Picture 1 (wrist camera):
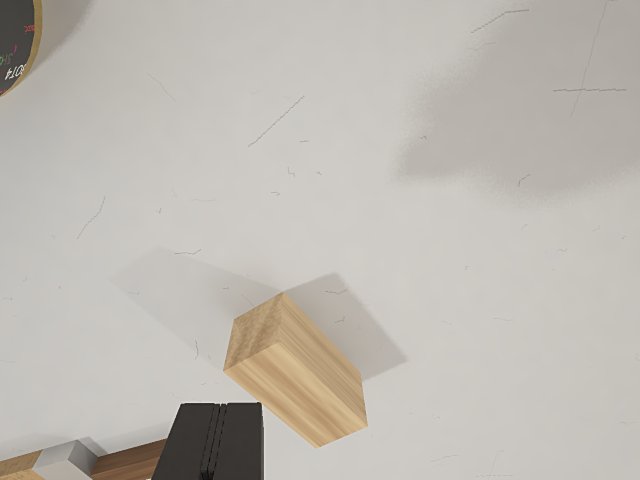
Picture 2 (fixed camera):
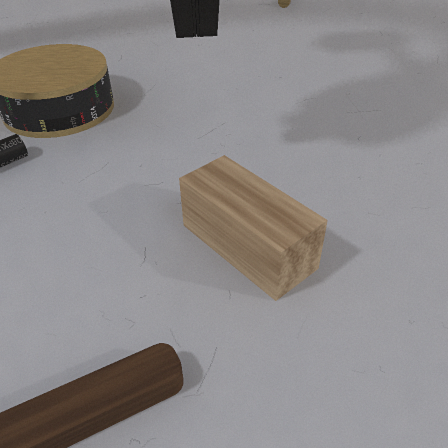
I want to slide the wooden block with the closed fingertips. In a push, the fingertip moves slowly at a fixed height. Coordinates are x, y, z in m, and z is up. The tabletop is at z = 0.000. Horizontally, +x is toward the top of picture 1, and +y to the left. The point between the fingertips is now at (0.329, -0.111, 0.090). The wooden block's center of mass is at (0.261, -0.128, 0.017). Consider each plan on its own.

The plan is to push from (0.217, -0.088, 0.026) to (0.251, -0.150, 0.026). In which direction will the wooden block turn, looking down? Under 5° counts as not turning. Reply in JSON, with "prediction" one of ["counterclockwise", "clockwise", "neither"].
{"prediction": "counterclockwise"}

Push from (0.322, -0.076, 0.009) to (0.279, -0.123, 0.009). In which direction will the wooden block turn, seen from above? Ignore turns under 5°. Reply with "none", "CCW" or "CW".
CW

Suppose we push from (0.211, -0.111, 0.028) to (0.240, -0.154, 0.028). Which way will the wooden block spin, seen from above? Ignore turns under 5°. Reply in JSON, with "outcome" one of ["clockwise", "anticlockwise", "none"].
{"outcome": "anticlockwise"}

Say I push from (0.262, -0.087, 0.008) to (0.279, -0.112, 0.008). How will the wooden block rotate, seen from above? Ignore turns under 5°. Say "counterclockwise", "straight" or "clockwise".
clockwise

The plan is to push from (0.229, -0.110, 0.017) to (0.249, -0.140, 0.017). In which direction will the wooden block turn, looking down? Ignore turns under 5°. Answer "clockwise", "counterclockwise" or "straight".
counterclockwise

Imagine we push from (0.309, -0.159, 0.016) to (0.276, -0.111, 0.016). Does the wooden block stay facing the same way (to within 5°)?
No.

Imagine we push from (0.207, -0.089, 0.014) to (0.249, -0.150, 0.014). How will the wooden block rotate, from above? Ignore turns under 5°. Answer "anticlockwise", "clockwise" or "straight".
anticlockwise

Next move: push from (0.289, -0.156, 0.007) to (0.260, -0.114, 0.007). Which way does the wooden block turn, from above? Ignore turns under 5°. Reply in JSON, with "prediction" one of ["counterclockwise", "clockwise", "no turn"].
{"prediction": "counterclockwise"}

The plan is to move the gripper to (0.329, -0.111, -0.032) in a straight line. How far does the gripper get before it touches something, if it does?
About 0.091 m

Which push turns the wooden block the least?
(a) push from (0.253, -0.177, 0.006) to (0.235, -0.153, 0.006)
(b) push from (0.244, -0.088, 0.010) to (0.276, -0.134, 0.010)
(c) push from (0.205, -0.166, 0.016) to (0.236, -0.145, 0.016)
(c)
